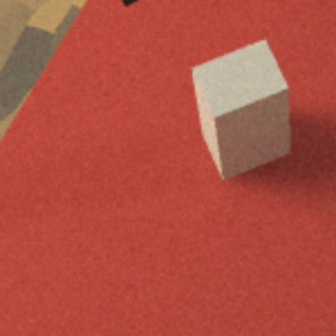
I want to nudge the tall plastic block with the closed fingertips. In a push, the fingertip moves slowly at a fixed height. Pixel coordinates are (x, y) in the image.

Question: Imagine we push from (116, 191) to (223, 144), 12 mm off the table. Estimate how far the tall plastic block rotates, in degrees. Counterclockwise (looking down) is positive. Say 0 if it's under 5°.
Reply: 0
